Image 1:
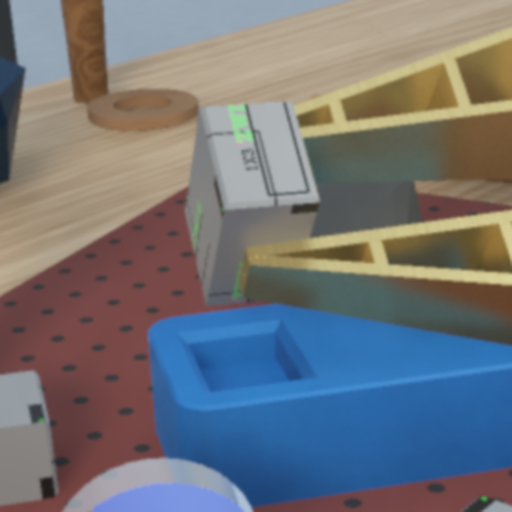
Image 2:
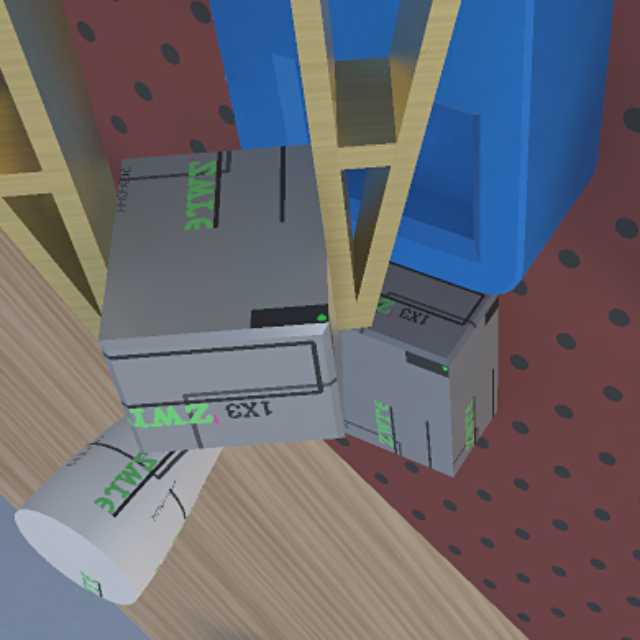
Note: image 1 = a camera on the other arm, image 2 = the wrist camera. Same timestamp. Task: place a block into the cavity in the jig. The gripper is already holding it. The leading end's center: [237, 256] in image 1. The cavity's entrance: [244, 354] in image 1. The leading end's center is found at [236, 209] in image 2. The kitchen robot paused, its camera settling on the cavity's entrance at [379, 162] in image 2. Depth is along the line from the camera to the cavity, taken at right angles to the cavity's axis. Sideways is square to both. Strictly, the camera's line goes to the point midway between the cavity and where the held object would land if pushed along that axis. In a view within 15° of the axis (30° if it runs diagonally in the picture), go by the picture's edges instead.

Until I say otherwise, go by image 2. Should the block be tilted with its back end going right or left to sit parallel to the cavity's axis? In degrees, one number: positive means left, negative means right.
23.8

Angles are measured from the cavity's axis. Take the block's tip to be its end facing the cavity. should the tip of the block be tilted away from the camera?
no

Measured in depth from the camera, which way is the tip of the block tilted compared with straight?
Away from the camera

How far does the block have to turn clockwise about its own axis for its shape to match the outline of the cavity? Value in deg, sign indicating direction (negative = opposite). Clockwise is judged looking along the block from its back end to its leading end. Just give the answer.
0.0

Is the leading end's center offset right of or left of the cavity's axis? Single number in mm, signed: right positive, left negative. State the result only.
-10

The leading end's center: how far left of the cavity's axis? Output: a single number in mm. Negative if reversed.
10
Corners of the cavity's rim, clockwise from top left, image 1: [187, 335], [274, 323], [306, 374], [211, 387]
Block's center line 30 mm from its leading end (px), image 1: [257, 161]
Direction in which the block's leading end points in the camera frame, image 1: [-0.12, 0.42, 0.90]
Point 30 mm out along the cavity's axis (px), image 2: [258, 309]
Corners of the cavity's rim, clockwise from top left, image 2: [287, 69], [465, 124], [467, 249], [307, 194]
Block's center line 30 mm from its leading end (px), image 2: [229, 378]
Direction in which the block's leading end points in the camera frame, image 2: [-0.05, -0.83, 0.55]
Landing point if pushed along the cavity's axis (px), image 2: [308, 129]
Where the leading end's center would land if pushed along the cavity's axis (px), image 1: [240, 332]

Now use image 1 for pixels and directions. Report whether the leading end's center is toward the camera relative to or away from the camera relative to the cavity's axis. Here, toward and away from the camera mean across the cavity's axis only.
Away

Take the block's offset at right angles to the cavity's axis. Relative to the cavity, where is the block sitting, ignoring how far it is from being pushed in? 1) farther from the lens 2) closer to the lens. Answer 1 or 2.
1
